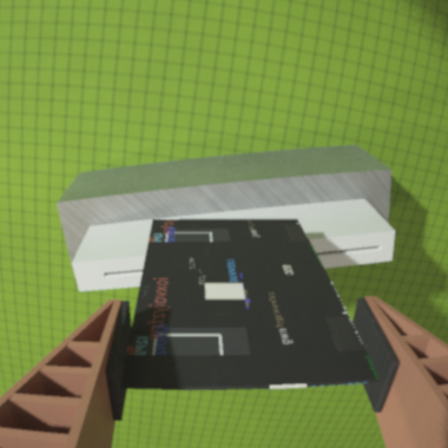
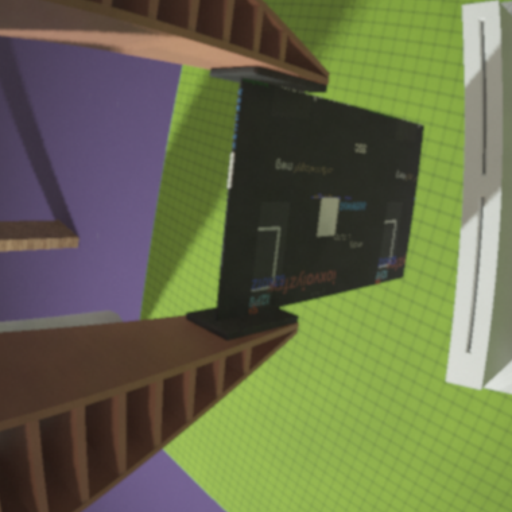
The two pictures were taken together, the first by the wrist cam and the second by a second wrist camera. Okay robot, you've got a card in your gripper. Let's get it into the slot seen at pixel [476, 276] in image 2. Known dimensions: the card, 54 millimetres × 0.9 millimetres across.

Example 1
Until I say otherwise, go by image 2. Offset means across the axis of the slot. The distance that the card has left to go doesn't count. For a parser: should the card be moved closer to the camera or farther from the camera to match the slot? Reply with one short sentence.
It should be moved closer to the camera.

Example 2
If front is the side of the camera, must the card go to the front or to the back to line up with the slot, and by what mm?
To the front, 17 mm.

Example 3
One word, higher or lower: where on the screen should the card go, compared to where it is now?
lower

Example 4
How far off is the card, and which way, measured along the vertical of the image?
29 mm toward the top

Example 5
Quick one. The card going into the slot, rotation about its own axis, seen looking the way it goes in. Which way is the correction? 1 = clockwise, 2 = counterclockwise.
2
